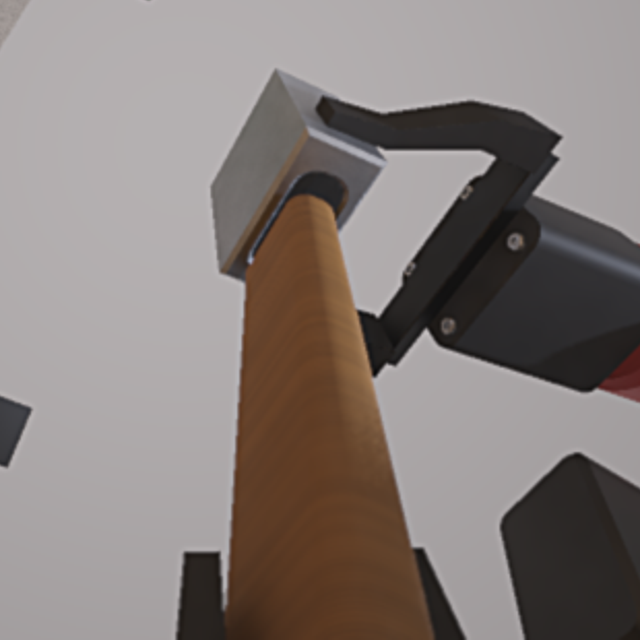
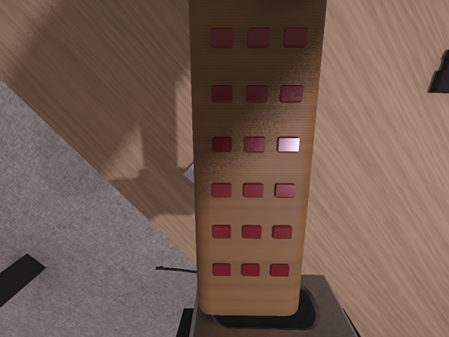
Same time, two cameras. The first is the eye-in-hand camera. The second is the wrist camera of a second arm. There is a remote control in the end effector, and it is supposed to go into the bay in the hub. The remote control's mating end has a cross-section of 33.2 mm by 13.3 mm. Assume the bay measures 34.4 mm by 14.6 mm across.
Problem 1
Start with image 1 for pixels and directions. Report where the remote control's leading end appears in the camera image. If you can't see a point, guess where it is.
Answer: (288, 245)
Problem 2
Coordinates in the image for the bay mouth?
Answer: (297, 228)
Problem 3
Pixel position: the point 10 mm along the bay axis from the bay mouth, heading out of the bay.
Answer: (305, 249)
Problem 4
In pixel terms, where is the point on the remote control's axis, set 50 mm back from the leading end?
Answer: (297, 377)
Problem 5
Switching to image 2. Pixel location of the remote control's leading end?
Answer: (246, 299)
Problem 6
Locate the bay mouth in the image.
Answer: (262, 301)
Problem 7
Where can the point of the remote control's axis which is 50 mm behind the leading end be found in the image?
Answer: (251, 153)
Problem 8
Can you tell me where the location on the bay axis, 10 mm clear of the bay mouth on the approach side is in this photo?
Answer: (265, 280)
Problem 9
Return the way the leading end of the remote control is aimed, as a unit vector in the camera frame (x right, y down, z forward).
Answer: [0.00, 0.98, 0.20]
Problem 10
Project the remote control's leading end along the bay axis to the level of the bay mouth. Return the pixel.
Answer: (246, 301)
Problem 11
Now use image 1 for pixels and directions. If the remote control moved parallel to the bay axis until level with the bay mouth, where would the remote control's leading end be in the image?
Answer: (287, 243)
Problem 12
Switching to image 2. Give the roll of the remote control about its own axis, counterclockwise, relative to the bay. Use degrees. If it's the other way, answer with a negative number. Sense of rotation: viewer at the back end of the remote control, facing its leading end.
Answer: 0
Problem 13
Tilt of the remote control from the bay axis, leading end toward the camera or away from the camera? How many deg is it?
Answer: toward, 9 degrees
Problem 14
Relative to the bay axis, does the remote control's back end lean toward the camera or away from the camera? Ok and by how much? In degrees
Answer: away, 9 degrees
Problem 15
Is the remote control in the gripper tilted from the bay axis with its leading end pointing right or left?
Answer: right
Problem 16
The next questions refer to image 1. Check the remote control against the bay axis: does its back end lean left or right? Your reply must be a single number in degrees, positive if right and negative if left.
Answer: -6
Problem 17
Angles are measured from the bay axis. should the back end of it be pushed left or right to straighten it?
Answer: right
